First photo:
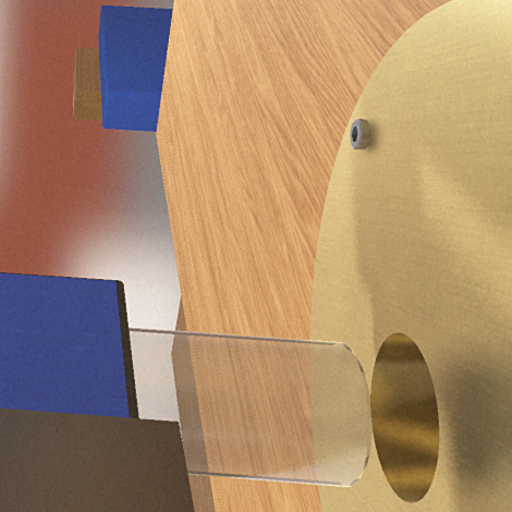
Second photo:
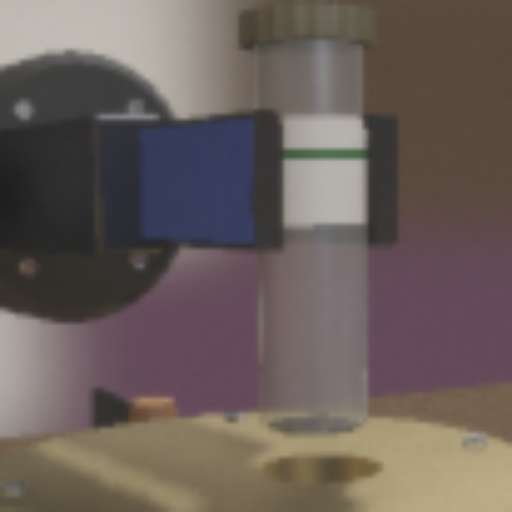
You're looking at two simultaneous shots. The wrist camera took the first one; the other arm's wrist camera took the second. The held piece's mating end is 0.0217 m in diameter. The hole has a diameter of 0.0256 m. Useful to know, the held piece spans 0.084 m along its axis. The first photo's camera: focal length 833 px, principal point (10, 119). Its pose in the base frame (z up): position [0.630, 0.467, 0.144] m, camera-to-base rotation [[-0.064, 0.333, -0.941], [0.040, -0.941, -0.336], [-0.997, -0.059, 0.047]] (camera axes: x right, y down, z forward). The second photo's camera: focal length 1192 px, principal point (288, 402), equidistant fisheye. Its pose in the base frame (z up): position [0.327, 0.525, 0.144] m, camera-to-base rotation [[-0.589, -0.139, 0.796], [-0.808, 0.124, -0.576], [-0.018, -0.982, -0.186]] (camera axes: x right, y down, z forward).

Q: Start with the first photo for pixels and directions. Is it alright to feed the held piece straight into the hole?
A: Yes. It's lined up and straight, so slide it straight in.
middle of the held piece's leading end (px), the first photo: (348, 413)
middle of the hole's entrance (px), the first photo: (401, 415)
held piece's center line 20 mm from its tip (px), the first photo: (221, 403)
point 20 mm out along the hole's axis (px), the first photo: (275, 405)
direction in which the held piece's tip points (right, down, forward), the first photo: [1.00, 0.06, -0.05]
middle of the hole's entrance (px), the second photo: (320, 468)
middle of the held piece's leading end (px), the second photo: (314, 425)
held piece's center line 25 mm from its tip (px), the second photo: (312, 303)
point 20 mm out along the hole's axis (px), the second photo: (318, 372)
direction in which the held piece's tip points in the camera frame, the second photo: [0.02, 0.98, 0.19]
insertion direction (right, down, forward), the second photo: [0.02, 0.98, 0.19]
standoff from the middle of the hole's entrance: 8.8 mm
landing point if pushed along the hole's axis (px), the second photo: (314, 467)
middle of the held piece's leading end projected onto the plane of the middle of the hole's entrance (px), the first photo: (405, 417)

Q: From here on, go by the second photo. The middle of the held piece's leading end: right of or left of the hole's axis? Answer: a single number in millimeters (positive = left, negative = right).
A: 1.2

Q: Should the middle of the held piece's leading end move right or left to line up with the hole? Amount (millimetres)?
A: 1.2 mm right
